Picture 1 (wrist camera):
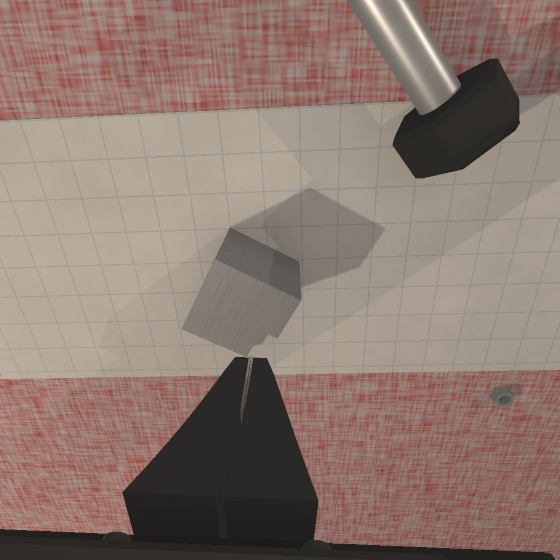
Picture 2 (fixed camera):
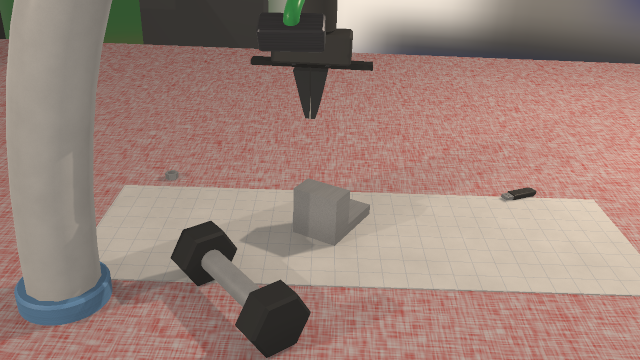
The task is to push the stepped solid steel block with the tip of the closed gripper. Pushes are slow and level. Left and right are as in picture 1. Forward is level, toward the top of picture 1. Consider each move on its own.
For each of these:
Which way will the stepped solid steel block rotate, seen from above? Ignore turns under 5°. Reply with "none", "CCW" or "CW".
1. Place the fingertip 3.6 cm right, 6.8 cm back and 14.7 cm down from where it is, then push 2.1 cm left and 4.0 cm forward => CCW
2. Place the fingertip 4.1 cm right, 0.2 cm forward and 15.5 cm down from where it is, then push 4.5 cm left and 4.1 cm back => CW
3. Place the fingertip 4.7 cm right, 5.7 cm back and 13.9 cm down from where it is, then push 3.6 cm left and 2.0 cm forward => CCW
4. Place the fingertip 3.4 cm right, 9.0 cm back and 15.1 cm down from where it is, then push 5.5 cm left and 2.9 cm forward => CW
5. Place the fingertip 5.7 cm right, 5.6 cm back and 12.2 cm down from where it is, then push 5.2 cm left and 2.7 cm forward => CCW
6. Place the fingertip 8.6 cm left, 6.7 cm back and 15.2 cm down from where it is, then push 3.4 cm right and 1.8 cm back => CCW
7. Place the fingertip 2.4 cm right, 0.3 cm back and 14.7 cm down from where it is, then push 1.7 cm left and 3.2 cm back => CW
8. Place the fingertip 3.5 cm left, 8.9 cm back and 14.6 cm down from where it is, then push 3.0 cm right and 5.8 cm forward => CCW
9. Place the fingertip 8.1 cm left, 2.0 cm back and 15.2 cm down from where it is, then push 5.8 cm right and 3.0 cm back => CCW
